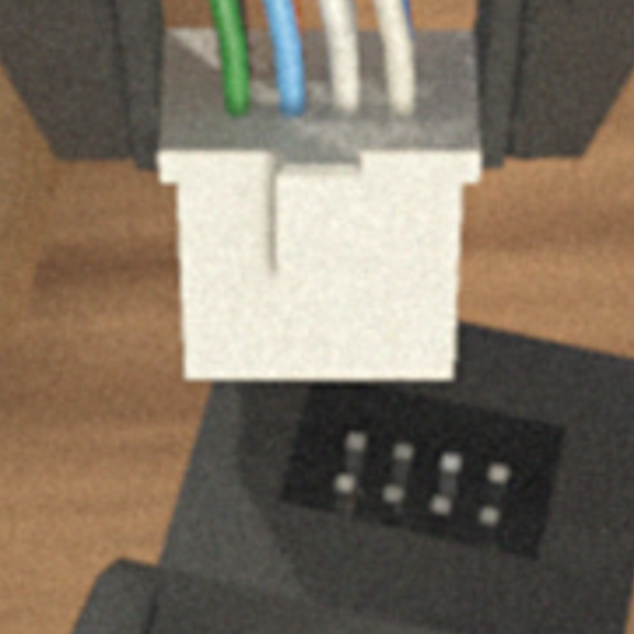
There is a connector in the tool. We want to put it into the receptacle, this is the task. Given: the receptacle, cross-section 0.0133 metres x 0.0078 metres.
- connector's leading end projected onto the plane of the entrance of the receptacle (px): [315, 385]
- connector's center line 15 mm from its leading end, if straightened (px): [327, 151]
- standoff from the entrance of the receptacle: 6.0 mm

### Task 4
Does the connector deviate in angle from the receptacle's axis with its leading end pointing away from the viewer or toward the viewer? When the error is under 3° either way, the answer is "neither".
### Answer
toward

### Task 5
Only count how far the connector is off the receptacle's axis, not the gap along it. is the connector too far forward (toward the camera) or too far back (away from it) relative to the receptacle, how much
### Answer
too far back, 4.1 mm

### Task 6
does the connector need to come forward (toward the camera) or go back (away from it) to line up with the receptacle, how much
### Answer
forward, 4.1 mm
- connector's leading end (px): [318, 323]
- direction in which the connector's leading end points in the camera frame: [0.00, 0.73, 0.69]
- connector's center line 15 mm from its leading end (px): [319, 110]

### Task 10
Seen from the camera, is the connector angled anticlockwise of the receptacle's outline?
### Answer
Yes

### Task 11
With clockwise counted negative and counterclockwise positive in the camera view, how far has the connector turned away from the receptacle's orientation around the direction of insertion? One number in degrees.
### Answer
+14°

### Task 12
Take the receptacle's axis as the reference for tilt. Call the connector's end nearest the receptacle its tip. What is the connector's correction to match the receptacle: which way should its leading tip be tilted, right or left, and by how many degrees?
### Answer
Left, 2 degrees

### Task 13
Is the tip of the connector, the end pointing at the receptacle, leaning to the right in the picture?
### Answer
Yes
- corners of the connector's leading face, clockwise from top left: [190, 267], [446, 267], [451, 381], [186, 381]
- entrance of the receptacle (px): [423, 463]
